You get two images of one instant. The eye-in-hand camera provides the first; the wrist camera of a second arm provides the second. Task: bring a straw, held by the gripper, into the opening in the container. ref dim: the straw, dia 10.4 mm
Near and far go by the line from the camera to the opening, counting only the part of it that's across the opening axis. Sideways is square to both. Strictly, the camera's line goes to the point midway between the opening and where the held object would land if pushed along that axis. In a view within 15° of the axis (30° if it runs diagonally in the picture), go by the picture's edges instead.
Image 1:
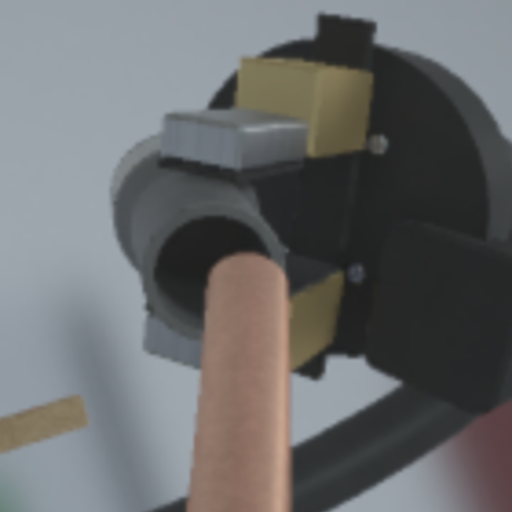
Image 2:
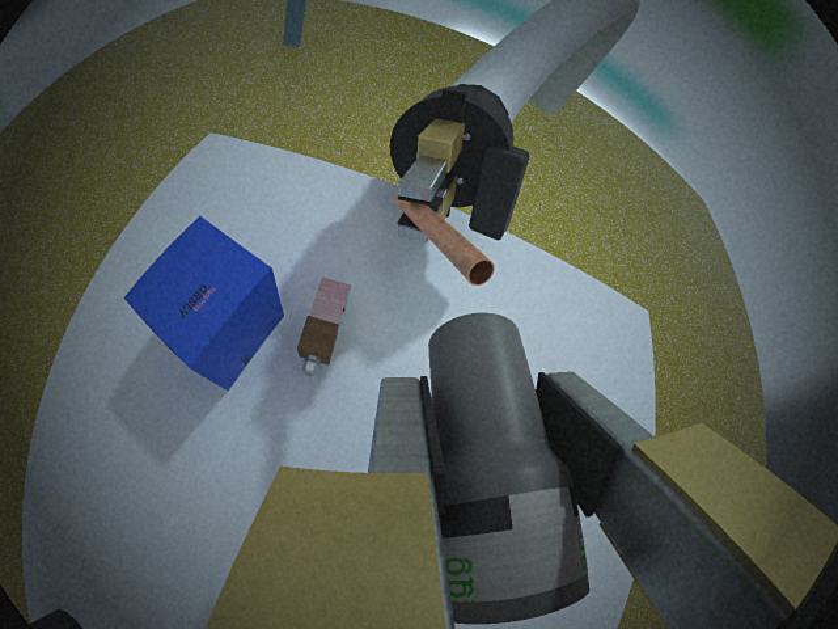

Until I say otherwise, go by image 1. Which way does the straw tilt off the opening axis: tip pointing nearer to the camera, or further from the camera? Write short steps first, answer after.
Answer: Tip at x=247, y=287
30 mm back along its center line: x=242, y=455
If it were straight, that would be at x=299, y=381
The difference has a component of 50.2 px further from the camera
At about 8.66 px/mm, that's 50.2 / 8.66 = 5.8 mm
Its rear end leans asin(5.8 / 30) = 11° that way, so its tip points nearer to the camera
So: Nearer

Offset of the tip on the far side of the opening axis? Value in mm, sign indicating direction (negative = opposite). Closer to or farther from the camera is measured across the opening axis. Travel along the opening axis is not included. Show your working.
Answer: Image 1: tip at x=247, y=287, opening at x=214, y=274
Image 2: tip at x=481, y=272, opening at x=474, y=342
Let g be the gap along the axis, d the offset away from image 1's camera, and s the offset to the right in image 1
s ≈ 3.5 mm
In image 1 it looks 3.4 mm out along the axis: 0.32 g + 0.95 d - 0.04 s = 3.4
In image 2 it looks 22.5 mm out along the axis: 0.81 g + 0.45 d + 0.38 s = 22.5
Solving: g = 29.6 mm, d = -6.2 mm
So: -6.2

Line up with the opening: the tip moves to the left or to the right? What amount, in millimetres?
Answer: 3.5 mm left
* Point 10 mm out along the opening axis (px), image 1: x=223, y=293
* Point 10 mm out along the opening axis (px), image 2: x=469, y=314
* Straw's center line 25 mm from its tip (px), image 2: x=449, y=241
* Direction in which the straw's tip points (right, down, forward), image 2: [0.36, 0.60, -0.72]
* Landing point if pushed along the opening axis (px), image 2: x=499, y=344
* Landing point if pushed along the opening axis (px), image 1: x=214, y=231
